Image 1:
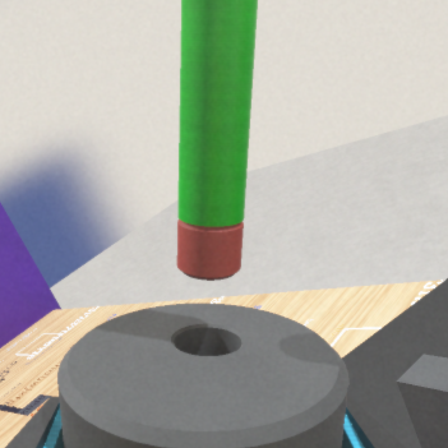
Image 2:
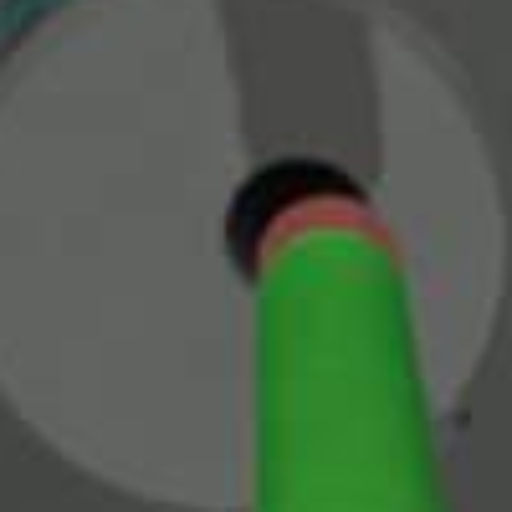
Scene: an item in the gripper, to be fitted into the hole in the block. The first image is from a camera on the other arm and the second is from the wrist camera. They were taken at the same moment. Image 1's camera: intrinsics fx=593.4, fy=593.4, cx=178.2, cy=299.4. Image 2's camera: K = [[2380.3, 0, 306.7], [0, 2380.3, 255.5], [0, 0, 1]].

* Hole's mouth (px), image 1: x=207, y=339
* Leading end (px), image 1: x=208, y=270
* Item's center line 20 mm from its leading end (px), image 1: x=212, y=163
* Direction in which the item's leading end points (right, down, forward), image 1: [-0.02, 0.91, 0.41]
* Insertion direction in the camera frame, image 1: [0.01, 0.93, 0.38]
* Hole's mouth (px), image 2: x=299, y=233
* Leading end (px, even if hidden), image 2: x=328, y=262
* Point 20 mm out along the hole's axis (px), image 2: x=306, y=298
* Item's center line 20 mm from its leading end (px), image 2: x=335, y=345
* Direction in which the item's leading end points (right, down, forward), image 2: [-0.02, -0.31, 0.95]
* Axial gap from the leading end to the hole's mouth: 13.1 mm
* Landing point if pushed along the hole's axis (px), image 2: x=323, y=221
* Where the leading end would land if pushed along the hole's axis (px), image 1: x=207, y=333
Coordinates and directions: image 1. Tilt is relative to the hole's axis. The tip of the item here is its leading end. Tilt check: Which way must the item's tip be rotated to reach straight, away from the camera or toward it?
The tip must be rotated 1.7° toward the camera.
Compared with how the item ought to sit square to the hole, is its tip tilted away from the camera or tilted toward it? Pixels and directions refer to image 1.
Away from the camera
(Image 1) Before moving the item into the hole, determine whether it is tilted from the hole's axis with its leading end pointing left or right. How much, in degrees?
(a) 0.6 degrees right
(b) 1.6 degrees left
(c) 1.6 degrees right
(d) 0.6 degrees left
b
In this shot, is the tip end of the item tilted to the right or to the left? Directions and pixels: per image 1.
It's tilted to the left.
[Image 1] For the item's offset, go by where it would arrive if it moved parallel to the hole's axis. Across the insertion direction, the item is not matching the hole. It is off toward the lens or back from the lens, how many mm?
Back from the lens, 2.4 mm.
